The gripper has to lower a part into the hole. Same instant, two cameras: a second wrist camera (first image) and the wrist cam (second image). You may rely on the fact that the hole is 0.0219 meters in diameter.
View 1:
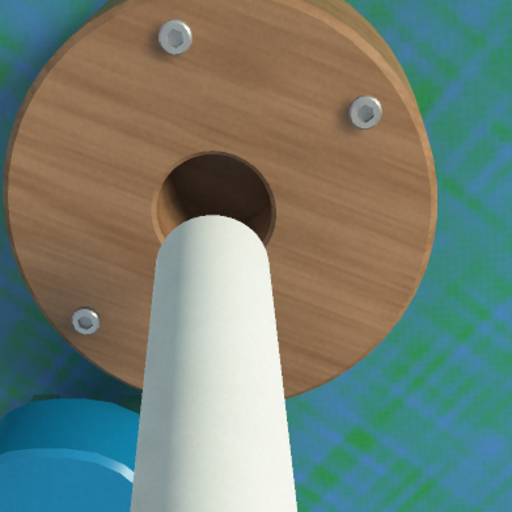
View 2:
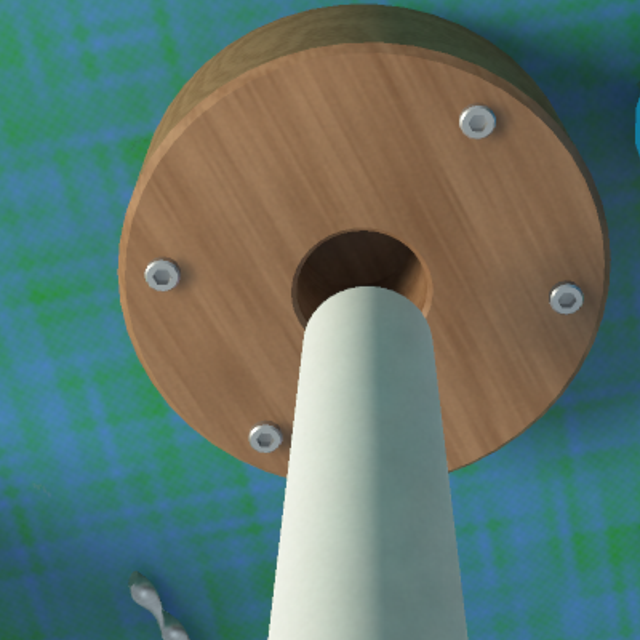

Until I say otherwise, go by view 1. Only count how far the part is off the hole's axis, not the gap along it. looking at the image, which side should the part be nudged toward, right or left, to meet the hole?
left
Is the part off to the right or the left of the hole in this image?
The right
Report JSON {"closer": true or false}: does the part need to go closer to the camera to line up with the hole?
{"closer": true}
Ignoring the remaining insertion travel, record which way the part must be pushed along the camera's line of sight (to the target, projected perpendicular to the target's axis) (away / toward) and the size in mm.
Toward, 1.3 mm
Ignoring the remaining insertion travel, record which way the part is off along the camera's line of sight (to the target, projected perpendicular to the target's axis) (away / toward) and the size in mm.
Away, 1.3 mm
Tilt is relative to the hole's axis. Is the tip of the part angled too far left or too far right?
Too far left
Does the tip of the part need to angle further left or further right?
Further right
